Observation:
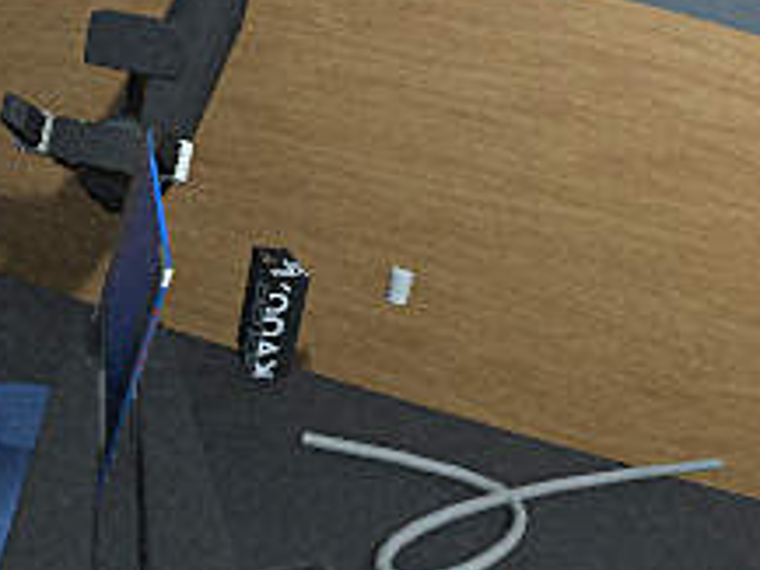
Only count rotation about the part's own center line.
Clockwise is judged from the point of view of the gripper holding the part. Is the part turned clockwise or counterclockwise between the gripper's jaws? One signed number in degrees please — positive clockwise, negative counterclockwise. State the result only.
15

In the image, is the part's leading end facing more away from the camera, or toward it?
Away

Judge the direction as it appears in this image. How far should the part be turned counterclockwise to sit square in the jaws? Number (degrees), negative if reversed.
15
